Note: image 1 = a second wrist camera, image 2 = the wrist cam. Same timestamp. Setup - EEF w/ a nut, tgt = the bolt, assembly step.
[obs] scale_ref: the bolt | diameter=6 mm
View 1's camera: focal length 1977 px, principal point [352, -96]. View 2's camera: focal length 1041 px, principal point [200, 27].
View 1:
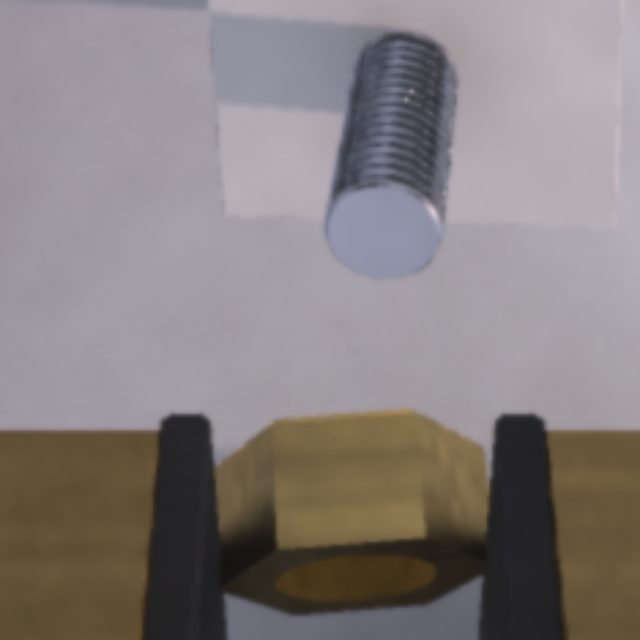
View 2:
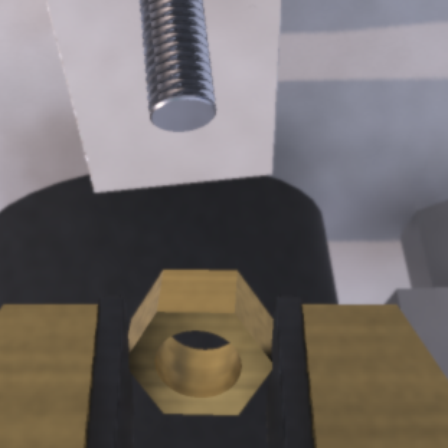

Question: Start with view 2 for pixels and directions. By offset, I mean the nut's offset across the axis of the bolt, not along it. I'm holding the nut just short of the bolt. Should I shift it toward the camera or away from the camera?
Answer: I should shift it toward the camera.

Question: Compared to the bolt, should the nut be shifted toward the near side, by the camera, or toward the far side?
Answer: Toward the near side, 1.5 mm.

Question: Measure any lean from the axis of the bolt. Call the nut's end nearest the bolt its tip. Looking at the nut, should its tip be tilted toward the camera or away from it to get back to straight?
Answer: toward

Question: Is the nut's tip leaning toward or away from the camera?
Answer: It's leaning away from the camera.

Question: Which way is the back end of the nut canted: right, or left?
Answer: It's canted left.

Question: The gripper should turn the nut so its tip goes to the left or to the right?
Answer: So the tip goes to the left.
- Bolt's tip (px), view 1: [382, 233]
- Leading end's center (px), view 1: [347, 451]
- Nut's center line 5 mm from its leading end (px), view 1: [356, 576]
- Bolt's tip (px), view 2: [183, 116]
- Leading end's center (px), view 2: [202, 318]
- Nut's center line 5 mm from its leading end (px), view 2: [198, 363]
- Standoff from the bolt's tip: 17.4 mm
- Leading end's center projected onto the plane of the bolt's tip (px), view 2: [183, 124]
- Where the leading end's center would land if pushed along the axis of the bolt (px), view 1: [383, 208]
